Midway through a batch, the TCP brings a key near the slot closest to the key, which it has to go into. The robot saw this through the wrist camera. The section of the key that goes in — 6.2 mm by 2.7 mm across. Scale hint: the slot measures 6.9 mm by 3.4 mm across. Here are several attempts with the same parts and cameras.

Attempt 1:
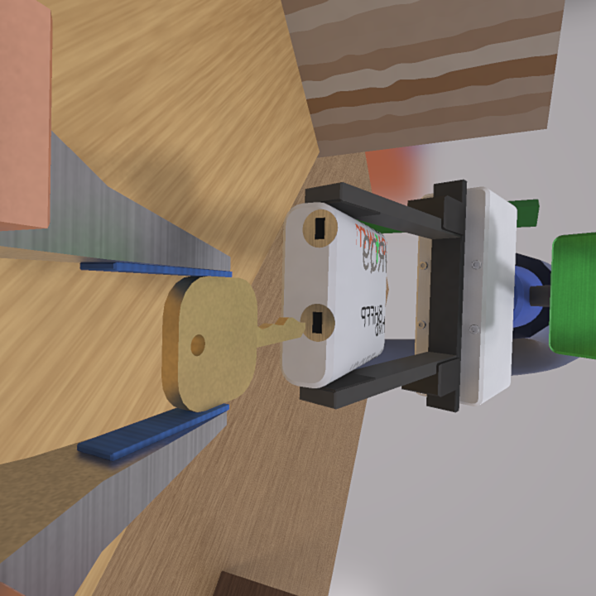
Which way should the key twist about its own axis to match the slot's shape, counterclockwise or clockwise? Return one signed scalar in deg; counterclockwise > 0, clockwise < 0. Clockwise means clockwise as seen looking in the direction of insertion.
0.0
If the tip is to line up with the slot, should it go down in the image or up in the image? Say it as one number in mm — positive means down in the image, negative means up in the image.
0.0

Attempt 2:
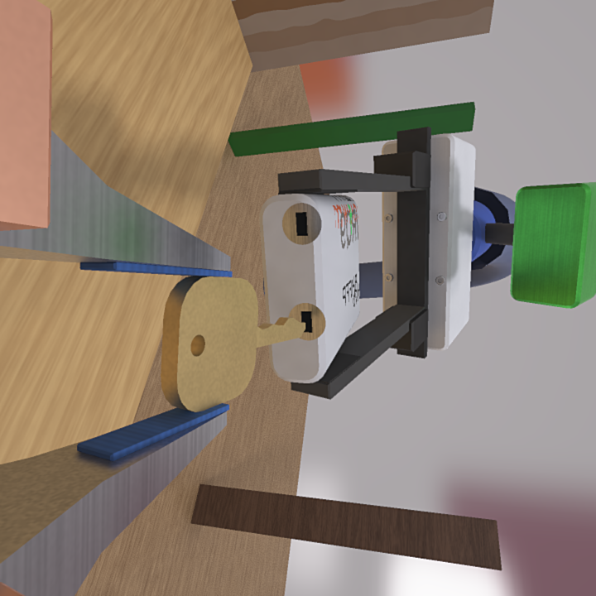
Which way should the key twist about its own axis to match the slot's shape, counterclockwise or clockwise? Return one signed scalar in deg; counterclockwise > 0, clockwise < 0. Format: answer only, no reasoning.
1.9
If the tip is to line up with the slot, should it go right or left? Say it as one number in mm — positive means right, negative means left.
-0.5

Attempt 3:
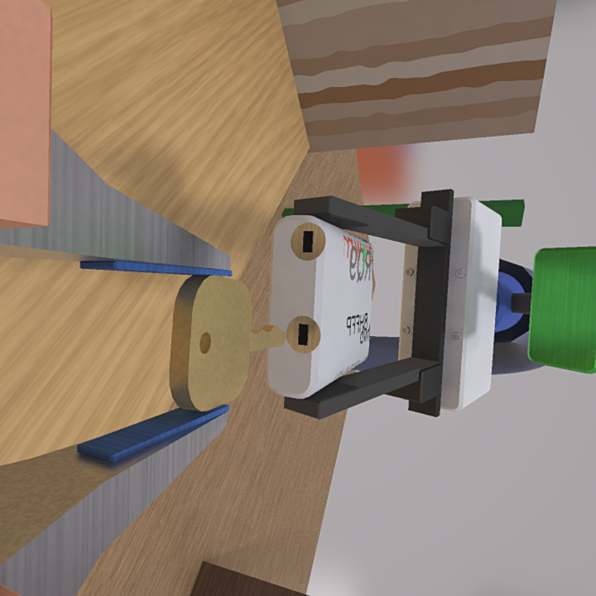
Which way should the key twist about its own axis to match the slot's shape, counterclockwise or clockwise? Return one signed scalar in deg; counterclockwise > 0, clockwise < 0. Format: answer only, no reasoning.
-1.6
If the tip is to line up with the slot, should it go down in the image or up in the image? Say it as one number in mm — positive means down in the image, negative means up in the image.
1.5

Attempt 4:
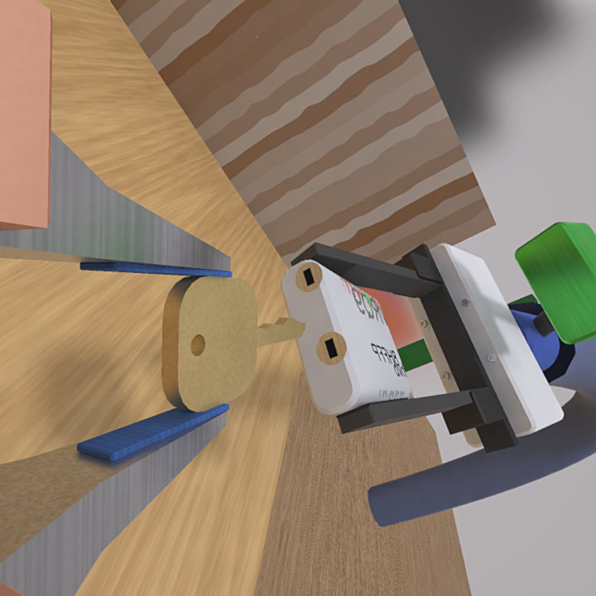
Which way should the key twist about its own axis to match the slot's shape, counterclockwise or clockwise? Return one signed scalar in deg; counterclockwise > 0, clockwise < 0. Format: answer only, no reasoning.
26.8
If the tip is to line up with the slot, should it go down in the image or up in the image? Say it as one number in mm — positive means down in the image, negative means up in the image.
4.4

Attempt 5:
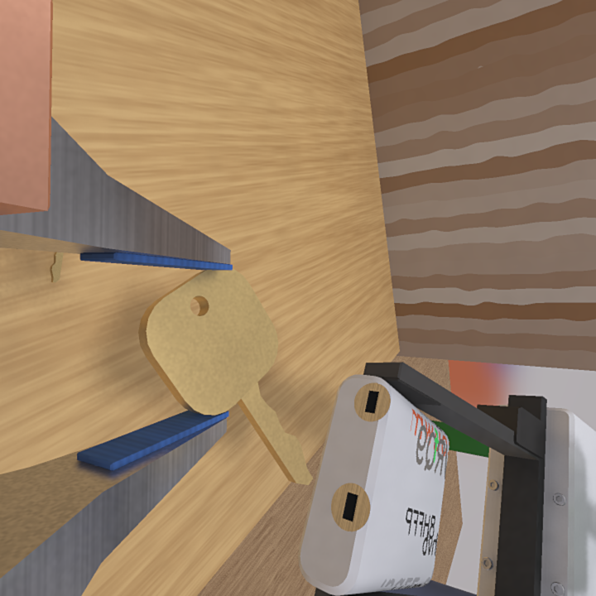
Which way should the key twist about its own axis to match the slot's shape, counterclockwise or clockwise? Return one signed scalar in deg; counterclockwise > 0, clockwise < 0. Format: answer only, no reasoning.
3.0
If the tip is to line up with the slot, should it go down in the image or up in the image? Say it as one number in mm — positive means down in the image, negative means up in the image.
3.2

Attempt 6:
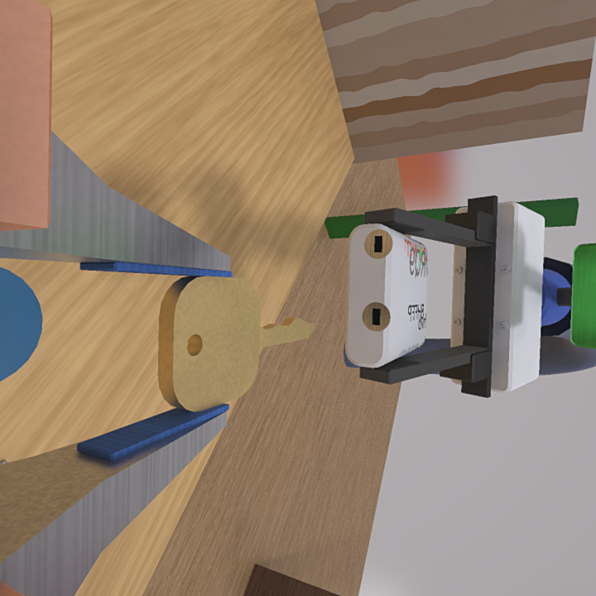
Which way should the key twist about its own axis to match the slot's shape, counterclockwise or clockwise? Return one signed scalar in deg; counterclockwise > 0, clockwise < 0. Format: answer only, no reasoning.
0.0
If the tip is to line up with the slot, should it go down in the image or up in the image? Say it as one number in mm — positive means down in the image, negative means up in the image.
0.2

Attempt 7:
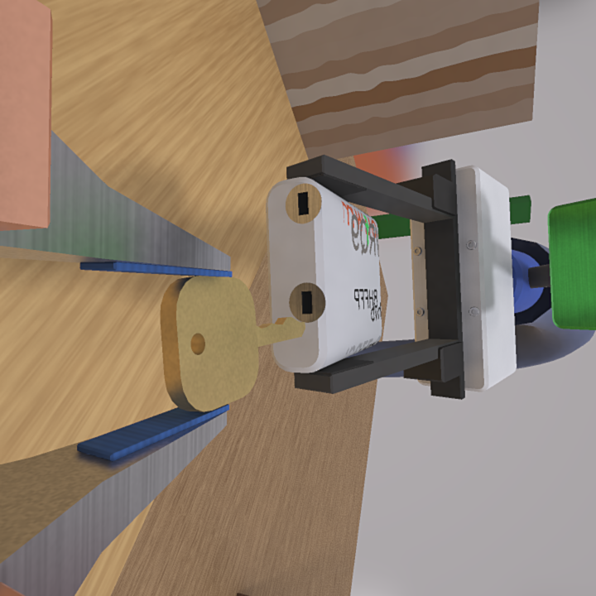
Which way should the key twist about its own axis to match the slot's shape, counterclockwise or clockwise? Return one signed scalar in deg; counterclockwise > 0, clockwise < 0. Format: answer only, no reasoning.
-2.9
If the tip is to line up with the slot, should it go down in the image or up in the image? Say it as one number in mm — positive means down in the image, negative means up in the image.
-6.5

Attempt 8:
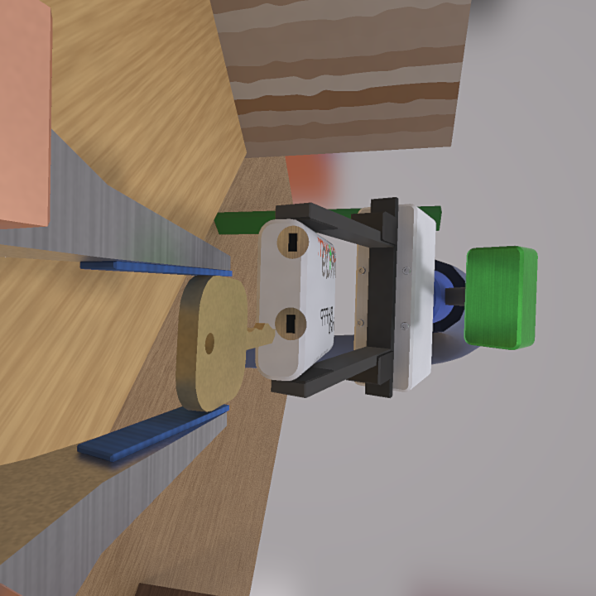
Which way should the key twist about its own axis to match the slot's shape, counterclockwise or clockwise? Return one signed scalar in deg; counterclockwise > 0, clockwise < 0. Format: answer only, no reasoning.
0.0
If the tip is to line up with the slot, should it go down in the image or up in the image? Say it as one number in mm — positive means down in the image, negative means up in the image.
-0.6
